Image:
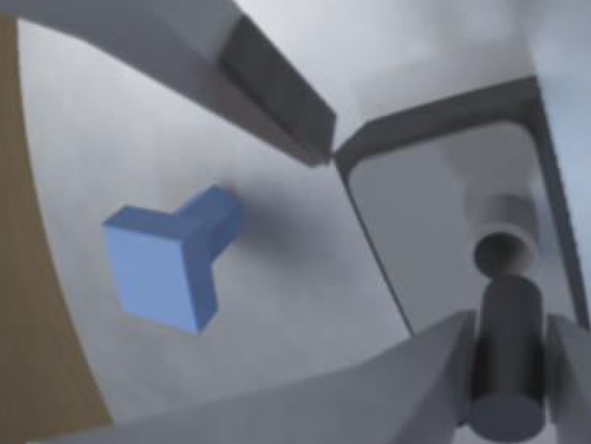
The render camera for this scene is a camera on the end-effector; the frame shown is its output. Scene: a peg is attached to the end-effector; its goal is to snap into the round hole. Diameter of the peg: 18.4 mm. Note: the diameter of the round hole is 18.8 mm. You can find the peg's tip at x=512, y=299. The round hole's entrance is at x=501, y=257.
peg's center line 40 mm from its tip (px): x=507, y=396
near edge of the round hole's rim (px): x=502, y=232
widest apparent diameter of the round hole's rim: 57 px
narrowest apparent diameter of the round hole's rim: 49 px
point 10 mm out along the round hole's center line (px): x=500, y=273
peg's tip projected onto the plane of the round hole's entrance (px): x=513, y=269
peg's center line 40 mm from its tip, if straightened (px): x=507, y=396
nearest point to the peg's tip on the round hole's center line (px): x=498, y=286

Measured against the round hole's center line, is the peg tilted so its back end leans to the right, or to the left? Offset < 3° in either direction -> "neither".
neither

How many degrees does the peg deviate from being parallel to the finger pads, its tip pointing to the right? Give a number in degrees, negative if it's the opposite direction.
0

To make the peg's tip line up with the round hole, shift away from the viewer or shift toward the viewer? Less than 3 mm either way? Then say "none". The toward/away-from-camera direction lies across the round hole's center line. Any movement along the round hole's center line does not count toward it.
toward

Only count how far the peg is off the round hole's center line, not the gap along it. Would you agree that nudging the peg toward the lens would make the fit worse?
No

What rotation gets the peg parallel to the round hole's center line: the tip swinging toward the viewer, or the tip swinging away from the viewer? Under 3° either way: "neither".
neither
